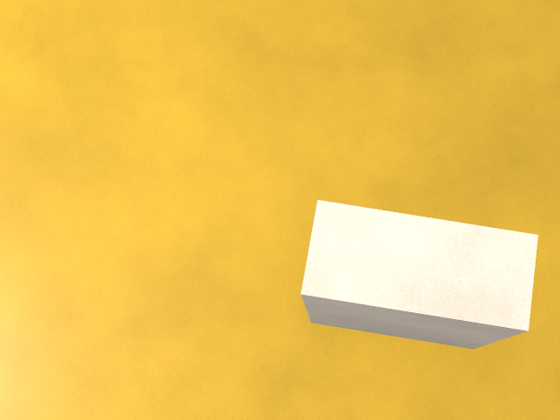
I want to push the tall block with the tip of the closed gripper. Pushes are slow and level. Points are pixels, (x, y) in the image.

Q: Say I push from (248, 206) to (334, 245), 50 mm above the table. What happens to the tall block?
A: It slides along with almost no turn.
